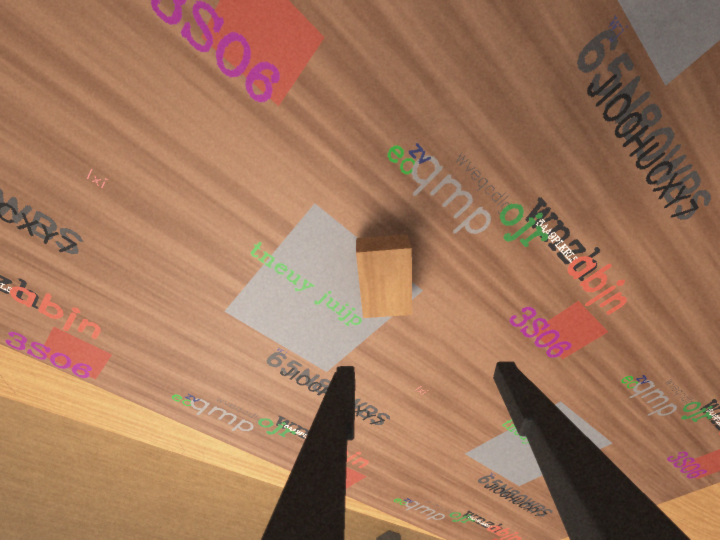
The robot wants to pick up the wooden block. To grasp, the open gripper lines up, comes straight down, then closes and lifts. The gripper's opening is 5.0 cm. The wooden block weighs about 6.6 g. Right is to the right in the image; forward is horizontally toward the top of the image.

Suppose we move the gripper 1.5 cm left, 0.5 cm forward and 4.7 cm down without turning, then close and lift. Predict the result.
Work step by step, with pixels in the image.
Open fingertips: (324, 289) and (429, 286)
Their height above the table: 0.3 cm
Way in: clear.
The fingers overlap it by 1.1 cm from their tips.
Width at the pads: 2.2 cm
Once gripped, the pads press on it head-on.
Weight: about 6.6 g
Center of mass: (384, 277), 0.8 cm horizontally from the middle of where it's gripped
The pads can hold that.
Answer: It's held firmly, and lifts cleanly.

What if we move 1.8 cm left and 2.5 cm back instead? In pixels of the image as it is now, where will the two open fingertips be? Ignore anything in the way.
(311, 417) and (436, 413)

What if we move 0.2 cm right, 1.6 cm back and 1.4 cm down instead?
(359, 374) and (477, 371)

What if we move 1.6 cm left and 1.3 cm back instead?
(313, 396) and (445, 393)
